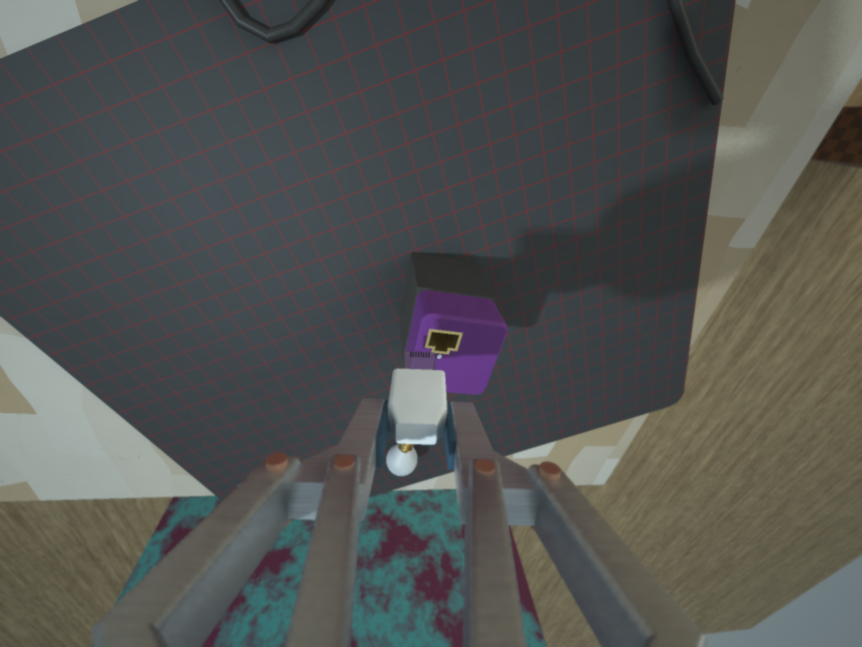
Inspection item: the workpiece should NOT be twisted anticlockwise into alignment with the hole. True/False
True
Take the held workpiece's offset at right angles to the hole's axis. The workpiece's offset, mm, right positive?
-11.2 mm
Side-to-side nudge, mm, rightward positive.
11.2 mm
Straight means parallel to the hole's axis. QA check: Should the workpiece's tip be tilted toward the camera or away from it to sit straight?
The tip should be tilted 2° toward the camera.
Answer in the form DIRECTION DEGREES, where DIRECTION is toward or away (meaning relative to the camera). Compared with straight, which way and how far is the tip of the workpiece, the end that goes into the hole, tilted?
away 2
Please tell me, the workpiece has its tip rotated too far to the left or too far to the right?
Too far to the right.
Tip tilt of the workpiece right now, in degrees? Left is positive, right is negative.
-6°
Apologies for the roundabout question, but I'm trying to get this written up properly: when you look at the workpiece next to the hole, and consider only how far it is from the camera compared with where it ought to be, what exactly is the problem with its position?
It's too close to the camera
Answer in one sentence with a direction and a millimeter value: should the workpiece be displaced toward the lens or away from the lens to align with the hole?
It should be displaced 2.4 mm away from the lens.
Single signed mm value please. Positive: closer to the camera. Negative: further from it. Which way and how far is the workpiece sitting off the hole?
2.4
